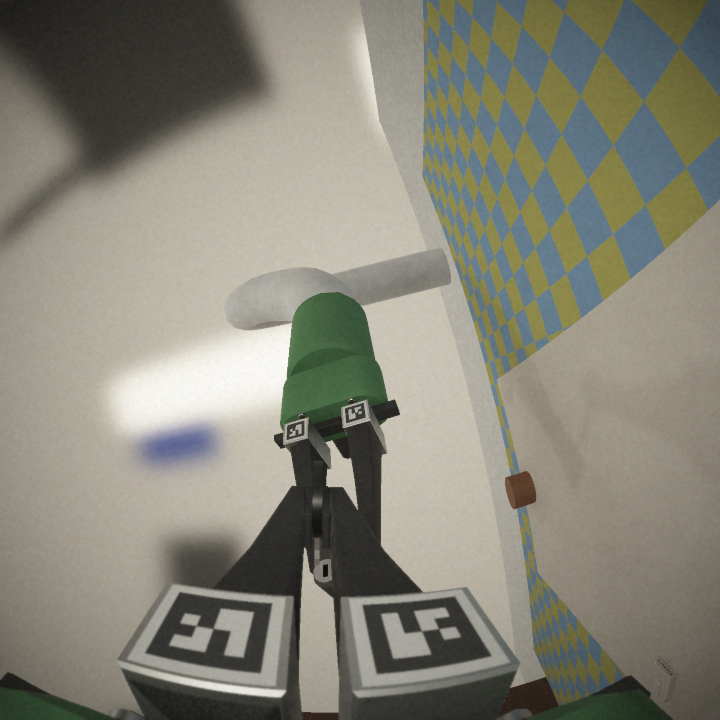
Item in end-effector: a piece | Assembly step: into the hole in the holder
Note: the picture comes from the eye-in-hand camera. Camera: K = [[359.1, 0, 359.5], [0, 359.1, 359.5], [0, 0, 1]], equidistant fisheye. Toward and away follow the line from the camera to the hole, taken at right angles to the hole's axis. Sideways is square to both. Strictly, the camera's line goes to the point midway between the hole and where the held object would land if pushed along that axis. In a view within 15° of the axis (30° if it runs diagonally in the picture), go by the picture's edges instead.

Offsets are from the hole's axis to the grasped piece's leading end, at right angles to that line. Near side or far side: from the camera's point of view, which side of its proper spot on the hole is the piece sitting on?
Near side
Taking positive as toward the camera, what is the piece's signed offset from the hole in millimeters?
+1.8 mm
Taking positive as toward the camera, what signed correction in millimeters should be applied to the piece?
-1.8 mm
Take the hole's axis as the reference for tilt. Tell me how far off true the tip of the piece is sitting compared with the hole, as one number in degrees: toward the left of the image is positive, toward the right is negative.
20°
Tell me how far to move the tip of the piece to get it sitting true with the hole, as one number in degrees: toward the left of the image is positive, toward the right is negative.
-20°
